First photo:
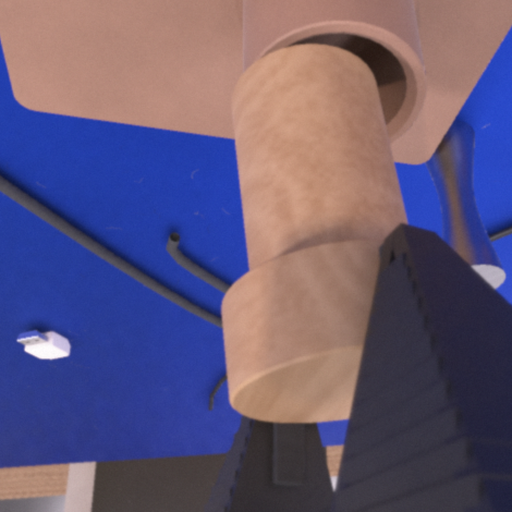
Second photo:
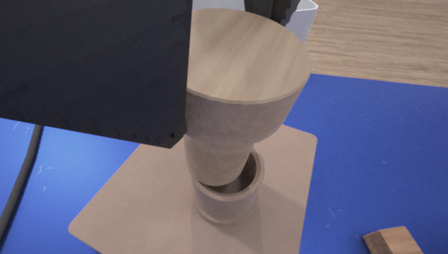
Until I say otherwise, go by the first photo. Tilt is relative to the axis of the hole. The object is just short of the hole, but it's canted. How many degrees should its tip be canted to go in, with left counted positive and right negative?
-5°

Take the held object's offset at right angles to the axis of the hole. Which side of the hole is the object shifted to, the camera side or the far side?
The camera side, 2 mm.

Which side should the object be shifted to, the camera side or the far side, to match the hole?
The far side, 2 mm.

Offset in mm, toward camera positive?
2 mm

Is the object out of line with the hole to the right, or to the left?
left

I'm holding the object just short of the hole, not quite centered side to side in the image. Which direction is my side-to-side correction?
Rightward.

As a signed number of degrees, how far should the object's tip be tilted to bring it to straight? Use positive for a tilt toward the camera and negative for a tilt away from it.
-3°

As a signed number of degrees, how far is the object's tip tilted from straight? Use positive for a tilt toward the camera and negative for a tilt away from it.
+3°
